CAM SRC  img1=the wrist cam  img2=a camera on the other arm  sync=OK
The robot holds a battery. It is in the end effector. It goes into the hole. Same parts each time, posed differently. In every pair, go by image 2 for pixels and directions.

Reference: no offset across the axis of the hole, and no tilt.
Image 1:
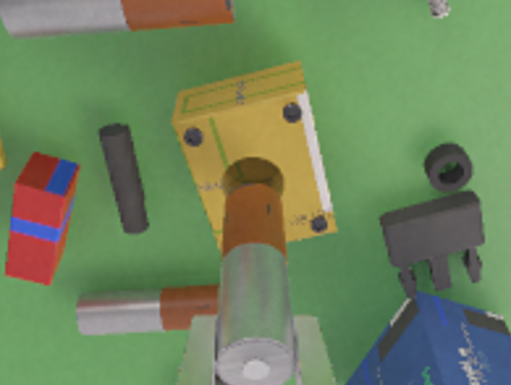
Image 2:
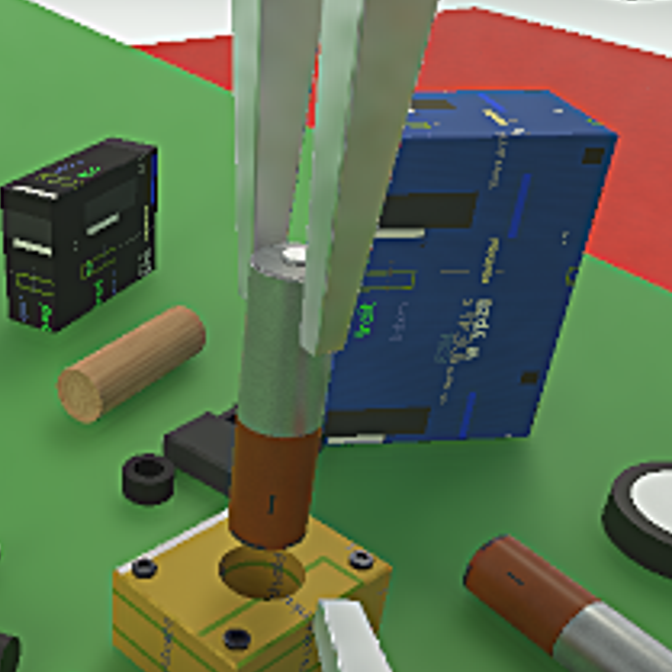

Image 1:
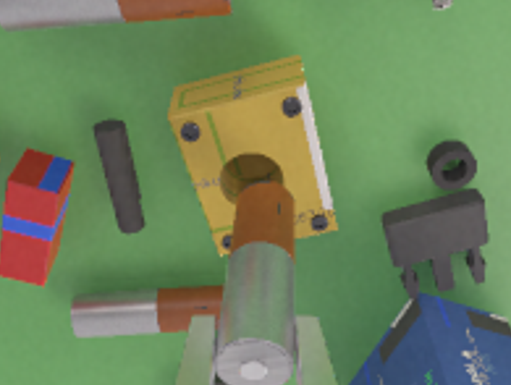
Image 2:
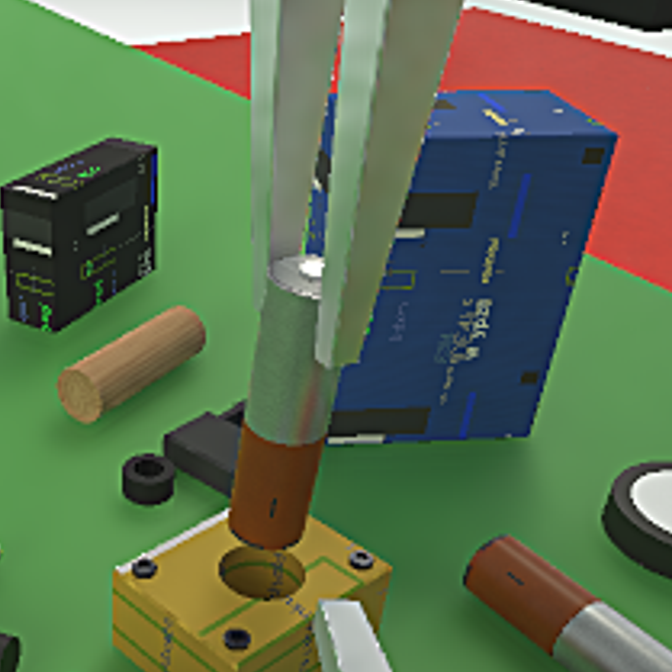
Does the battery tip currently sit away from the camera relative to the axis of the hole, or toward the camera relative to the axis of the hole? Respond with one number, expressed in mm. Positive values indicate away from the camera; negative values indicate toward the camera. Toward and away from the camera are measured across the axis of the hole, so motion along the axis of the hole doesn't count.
+5
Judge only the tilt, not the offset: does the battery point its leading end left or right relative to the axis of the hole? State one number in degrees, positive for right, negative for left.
-3

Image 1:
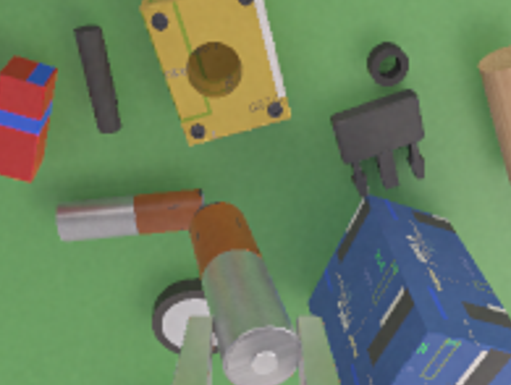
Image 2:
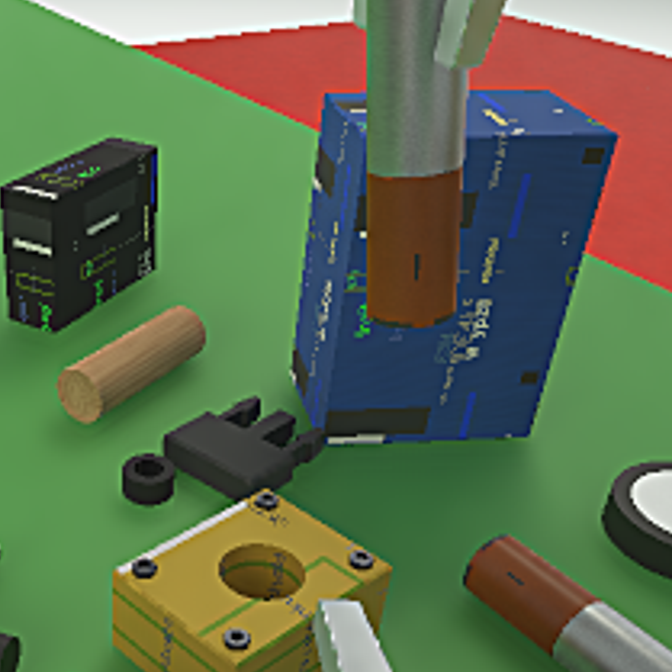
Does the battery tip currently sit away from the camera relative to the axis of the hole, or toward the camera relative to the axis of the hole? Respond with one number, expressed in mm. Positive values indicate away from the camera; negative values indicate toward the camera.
+18
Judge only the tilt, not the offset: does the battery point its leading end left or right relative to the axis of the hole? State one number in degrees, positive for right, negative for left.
+9
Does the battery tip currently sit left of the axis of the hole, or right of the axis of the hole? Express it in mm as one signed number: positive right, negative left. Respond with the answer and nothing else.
+24

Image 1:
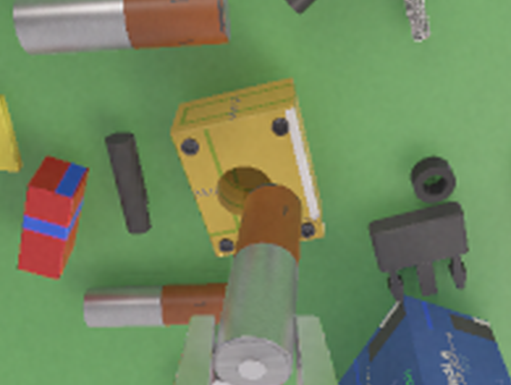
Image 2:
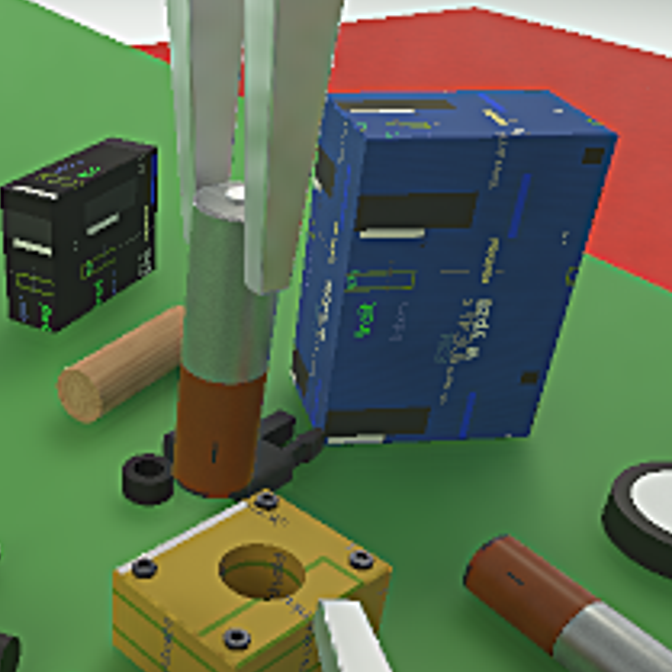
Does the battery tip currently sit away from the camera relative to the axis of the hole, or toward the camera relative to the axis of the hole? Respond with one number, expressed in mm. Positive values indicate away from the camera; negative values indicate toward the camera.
+3
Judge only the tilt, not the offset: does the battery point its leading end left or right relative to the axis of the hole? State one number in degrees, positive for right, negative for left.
-2
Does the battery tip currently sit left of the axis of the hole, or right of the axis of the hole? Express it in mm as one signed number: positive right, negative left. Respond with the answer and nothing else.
-14

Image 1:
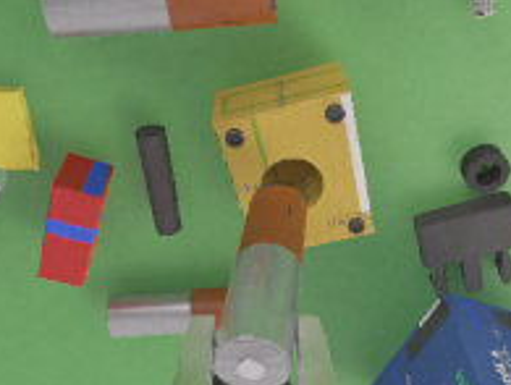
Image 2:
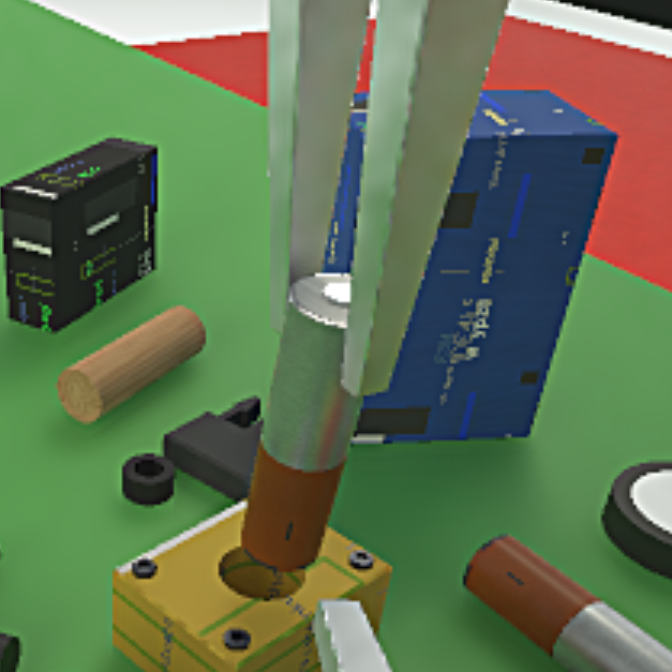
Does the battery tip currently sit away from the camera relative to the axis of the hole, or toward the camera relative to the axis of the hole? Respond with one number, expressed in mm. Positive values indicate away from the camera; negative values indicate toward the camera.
-4
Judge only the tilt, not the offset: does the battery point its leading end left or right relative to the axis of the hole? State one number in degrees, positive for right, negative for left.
-5
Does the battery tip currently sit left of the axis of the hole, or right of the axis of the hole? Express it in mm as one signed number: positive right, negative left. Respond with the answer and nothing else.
+3

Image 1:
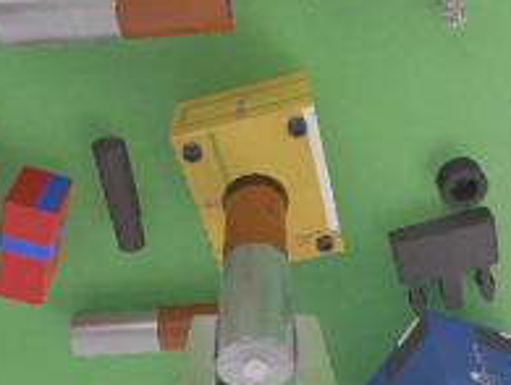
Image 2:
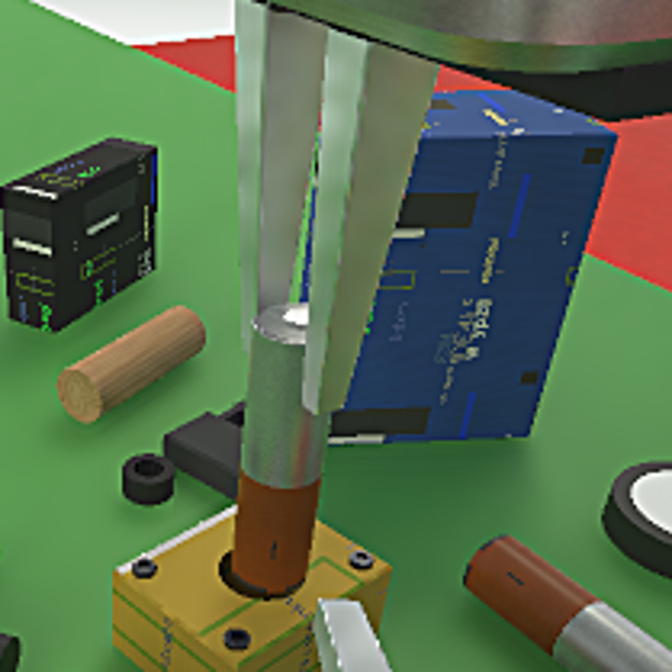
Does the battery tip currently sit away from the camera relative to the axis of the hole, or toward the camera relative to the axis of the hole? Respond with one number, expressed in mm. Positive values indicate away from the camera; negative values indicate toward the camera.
+1
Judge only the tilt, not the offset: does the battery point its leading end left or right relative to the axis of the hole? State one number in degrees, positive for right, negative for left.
0
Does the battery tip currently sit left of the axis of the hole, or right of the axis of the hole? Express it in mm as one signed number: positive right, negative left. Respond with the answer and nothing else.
+2
